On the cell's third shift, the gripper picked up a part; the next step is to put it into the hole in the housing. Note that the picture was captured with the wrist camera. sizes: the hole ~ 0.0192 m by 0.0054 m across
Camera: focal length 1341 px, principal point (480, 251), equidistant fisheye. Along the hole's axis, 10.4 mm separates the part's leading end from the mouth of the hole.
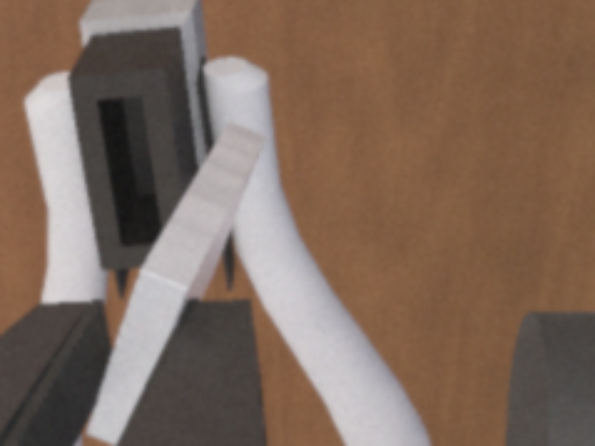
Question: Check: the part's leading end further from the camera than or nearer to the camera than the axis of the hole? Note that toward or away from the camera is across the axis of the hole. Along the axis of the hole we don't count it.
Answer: nearer

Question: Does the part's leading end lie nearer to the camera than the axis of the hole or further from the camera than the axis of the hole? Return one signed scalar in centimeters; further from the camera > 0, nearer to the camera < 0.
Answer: -0.50

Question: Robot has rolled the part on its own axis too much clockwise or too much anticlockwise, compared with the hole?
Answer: clockwise

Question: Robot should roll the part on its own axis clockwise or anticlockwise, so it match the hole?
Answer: anticlockwise

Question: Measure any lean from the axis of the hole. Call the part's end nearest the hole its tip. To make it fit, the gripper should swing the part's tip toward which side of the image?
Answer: Left

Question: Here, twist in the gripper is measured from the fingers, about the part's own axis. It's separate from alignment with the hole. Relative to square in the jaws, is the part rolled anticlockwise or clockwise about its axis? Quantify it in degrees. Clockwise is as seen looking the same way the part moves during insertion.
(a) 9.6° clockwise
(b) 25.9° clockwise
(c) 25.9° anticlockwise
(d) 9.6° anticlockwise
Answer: b
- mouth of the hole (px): (130, 173)
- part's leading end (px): (221, 198)
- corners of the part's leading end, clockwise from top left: (230, 120), (267, 135), (213, 272), (178, 258)
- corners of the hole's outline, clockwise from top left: (96, 99), (142, 95), (164, 243), (121, 247)
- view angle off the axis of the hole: 25.7°
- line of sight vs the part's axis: 26.0°
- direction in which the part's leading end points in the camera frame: [0.03, -0.42, 0.91]
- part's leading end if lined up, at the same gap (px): (117, 211)
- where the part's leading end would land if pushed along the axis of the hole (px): (229, 160)
